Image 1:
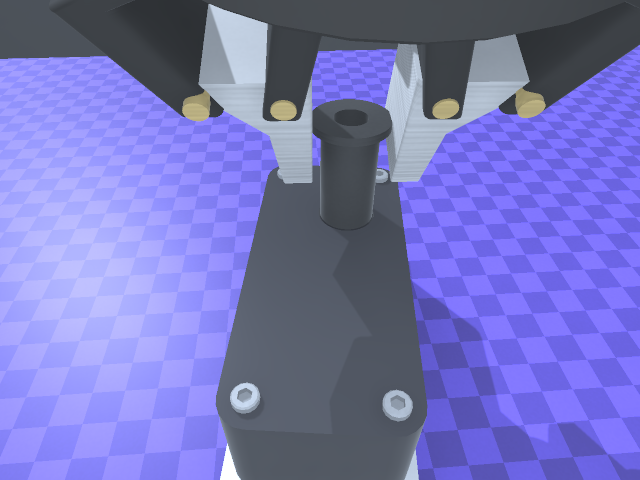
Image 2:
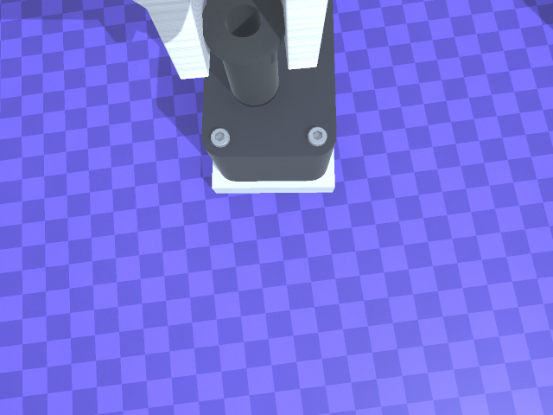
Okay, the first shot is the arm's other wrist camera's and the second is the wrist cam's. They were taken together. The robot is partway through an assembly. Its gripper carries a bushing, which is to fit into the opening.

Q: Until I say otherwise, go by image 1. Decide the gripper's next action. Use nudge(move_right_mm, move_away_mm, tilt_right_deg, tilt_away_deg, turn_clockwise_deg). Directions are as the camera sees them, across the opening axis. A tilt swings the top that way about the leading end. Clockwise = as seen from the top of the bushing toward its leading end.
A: nudge(0.0, 0.0, 0, 0, 0)
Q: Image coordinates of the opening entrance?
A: (346, 212)
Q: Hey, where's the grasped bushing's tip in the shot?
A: (346, 212)
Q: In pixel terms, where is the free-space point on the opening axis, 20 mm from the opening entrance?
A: (349, 147)
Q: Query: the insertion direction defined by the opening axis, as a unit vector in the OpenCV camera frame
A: [0.00, 0.74, 0.68]
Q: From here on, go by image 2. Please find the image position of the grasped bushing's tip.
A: (254, 82)
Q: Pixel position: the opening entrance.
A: (254, 83)
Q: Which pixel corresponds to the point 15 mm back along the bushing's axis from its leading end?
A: (249, 53)
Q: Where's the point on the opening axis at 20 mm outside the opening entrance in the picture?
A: (247, 41)
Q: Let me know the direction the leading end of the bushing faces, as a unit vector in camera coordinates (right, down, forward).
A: [0.04, 0.18, 0.98]
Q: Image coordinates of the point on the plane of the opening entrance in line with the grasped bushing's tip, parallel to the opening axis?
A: (254, 83)
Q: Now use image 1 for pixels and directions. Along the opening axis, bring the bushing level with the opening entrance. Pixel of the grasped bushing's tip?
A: (346, 212)
